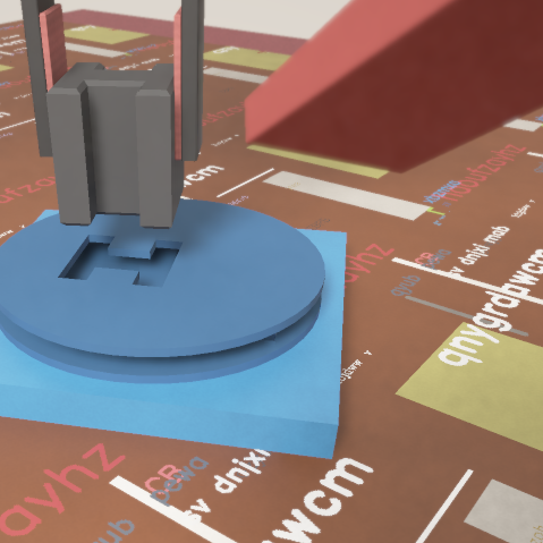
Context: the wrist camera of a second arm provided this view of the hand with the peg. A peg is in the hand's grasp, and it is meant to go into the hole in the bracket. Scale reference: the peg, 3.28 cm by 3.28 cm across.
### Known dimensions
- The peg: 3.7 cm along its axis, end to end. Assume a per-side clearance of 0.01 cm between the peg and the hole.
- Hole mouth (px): x=123, y=259
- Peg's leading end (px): x=125, y=207
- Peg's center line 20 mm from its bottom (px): x=122, y=140
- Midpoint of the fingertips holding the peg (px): x=122, y=149
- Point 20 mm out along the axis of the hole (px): x=119, y=197
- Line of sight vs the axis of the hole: 64.9°
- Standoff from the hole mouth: 17 mm
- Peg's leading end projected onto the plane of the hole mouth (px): x=127, y=257
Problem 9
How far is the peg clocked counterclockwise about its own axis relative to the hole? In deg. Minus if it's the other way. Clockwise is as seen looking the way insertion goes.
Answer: +4.8
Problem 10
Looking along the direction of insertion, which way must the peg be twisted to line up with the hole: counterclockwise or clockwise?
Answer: clockwise
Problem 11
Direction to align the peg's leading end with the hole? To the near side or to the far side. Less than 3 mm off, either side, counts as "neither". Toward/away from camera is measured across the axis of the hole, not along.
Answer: neither
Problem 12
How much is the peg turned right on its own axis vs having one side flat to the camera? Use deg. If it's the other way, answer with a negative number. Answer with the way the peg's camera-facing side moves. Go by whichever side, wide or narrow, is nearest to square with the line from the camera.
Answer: -11.0
